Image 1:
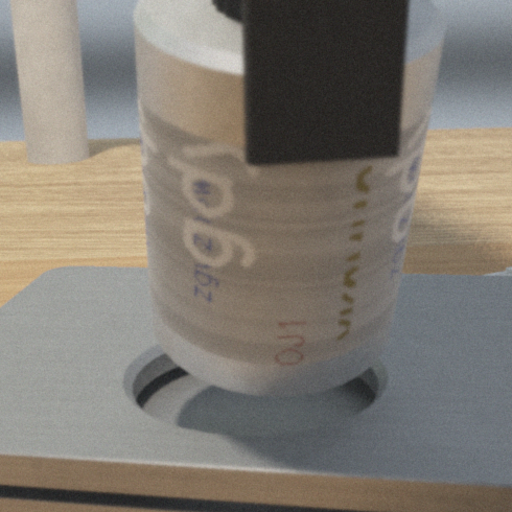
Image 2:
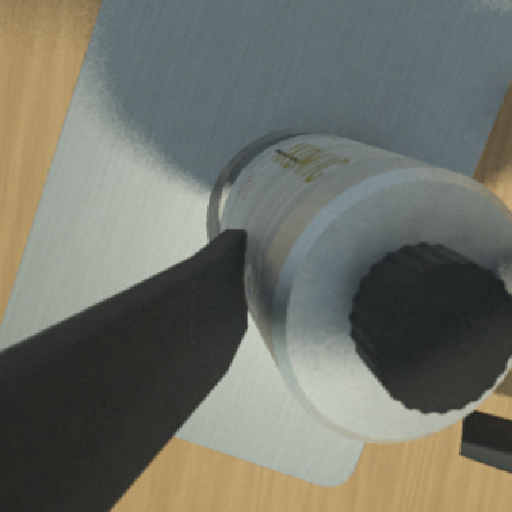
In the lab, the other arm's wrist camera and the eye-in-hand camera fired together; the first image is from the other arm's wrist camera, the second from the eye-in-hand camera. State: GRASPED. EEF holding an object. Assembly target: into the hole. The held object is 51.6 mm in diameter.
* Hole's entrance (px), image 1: (254, 372)
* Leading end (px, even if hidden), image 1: (270, 318)
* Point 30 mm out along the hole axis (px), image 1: (251, 243)
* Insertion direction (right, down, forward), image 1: [0.03, 0.94, 0.35]
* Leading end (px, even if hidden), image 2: (313, 226)
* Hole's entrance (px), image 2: (305, 226)
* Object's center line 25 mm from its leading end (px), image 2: (341, 249)
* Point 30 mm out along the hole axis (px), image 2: (296, 252)
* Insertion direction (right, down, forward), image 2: [-0.01, -0.14, 0.99]
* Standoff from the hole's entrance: 13.9 mm
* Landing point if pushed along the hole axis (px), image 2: (316, 216)
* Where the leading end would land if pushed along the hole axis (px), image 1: (271, 376)
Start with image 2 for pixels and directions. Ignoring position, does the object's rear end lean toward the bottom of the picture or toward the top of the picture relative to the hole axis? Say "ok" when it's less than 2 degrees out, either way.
ok
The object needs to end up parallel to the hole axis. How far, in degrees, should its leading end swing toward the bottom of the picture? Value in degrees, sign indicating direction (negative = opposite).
1
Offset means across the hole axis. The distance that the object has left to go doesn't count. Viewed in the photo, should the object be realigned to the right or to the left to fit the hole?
Left
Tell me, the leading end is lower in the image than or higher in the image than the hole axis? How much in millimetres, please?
3.0 mm higher
